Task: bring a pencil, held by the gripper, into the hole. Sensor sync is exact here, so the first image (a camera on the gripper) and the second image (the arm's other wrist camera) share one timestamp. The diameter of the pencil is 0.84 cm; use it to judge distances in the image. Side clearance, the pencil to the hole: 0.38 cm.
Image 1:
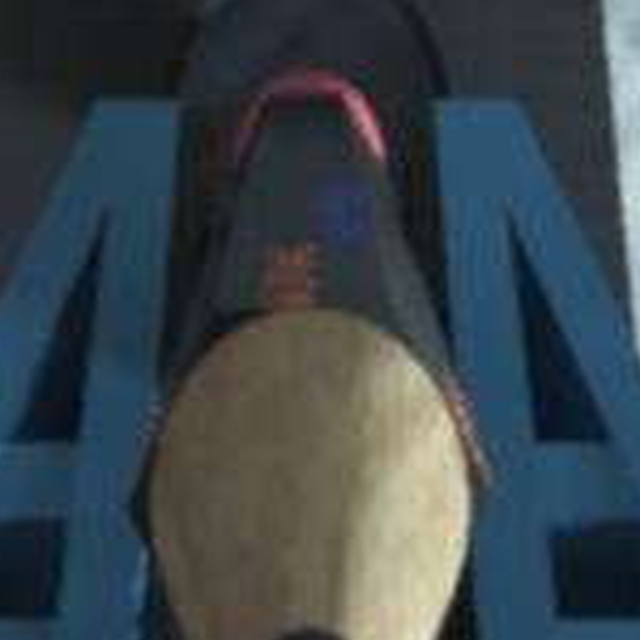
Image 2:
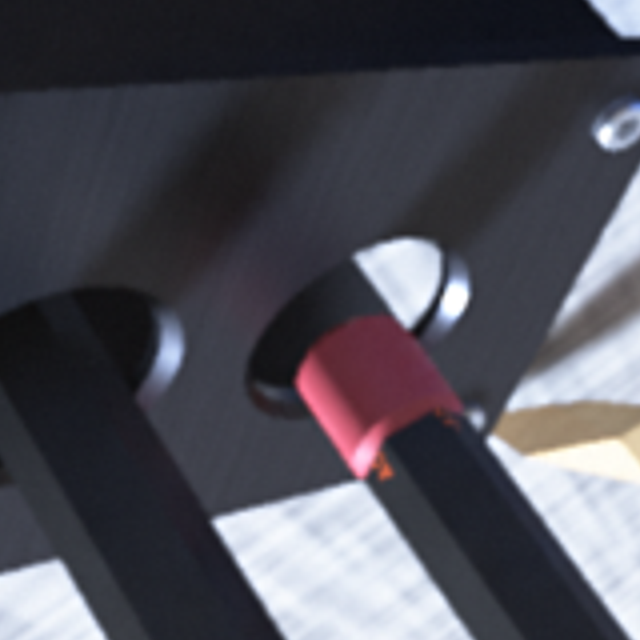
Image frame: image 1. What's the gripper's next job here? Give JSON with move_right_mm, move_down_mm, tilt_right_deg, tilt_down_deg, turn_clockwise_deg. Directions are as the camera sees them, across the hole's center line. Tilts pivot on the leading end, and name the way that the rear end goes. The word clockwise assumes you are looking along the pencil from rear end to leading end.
{"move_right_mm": -0.1, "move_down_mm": -1.9, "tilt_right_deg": 0, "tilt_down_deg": 0, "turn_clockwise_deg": 0}
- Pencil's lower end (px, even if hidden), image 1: (307, 149)
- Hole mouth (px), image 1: (306, 111)
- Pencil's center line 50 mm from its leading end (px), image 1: (308, 293)
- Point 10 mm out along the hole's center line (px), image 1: (306, 126)
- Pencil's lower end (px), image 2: (345, 348)
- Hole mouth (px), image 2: (359, 332)
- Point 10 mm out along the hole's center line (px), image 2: (433, 435)
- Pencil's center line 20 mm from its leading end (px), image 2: (500, 566)
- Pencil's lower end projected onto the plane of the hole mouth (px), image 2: (337, 336)
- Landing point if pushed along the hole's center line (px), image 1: (307, 147)
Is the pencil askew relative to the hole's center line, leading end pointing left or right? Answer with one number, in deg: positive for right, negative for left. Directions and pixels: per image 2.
0
